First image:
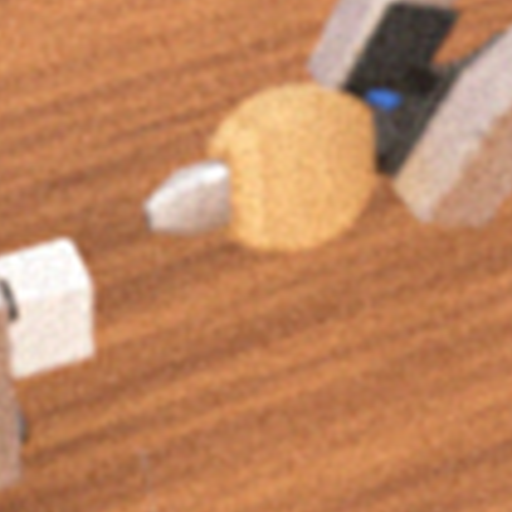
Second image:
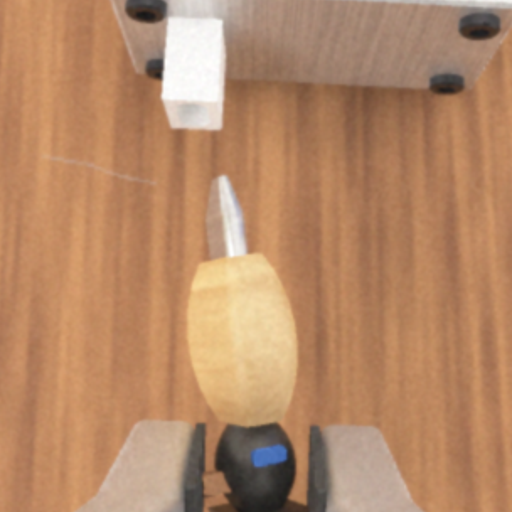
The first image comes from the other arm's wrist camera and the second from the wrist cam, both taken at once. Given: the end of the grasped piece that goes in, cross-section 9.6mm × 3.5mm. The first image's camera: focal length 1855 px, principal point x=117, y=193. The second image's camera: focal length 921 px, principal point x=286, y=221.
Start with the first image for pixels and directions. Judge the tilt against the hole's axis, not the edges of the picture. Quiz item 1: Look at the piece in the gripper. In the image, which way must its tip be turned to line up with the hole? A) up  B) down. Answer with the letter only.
A
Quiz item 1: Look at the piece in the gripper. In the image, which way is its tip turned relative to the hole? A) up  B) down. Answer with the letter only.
B
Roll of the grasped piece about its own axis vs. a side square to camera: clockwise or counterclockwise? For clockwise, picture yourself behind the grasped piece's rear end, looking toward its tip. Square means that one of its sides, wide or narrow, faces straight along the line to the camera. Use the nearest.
counterclockwise
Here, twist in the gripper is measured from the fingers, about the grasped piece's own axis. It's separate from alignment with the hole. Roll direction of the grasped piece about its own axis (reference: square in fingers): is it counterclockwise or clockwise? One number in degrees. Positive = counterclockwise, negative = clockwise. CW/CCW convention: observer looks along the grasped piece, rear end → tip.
-22.3
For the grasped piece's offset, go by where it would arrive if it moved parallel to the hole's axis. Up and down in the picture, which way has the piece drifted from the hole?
Up
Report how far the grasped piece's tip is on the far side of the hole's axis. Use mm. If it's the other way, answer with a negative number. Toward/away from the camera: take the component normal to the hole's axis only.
-1.4
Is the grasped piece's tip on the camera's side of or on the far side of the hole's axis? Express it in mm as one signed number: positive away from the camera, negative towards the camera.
-1.4
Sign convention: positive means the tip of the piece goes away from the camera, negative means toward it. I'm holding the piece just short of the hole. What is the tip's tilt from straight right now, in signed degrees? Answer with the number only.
-11.9
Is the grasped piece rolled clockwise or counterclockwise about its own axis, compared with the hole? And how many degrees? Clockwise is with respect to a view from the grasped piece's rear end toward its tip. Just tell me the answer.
21.8° clockwise
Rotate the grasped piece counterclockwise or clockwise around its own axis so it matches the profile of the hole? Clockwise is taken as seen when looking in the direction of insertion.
counterclockwise
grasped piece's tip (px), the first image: x=148, y=217
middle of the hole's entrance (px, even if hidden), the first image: x=80, y=298
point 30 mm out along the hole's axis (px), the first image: x=288, y=238
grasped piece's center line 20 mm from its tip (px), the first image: x=271, y=175
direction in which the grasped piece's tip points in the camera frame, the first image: [-0.85, 0.28, -0.44]
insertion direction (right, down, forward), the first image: [-0.94, 0.26, -0.24]
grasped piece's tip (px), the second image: x=219, y=178
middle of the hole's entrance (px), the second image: x=193, y=115
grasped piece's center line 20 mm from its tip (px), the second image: x=236, y=314
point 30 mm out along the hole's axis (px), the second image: x=180, y=307
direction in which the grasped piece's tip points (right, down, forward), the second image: [-0.13, -0.99, 0.08]
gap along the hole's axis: 11.5 mm
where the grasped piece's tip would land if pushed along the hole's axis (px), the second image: x=223, y=103
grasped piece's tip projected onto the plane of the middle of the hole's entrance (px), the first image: x=65, y=239
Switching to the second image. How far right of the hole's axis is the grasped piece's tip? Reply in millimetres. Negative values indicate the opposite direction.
4.6
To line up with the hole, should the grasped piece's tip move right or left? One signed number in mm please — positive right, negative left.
-4.6
